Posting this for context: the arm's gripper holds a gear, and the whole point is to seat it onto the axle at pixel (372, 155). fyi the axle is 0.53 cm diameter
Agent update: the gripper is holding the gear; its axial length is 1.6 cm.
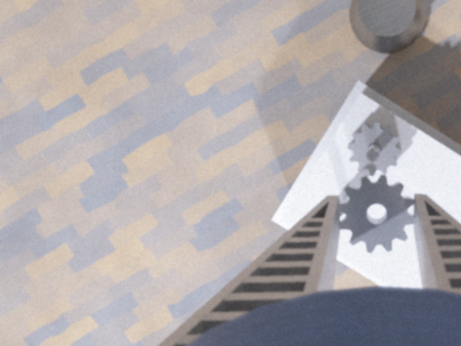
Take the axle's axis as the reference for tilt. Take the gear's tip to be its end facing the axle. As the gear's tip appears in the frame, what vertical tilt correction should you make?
Tip tilted up

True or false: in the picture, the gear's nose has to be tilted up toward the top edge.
True

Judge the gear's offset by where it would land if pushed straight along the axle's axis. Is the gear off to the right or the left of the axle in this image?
The right

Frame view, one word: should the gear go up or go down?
up
